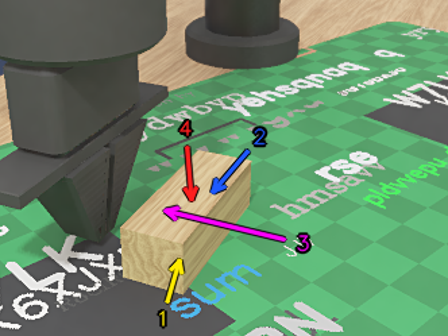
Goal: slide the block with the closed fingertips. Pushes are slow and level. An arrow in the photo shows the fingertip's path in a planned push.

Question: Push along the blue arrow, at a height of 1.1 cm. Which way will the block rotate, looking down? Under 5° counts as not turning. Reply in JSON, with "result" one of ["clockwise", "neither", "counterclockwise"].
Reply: {"result": "neither"}
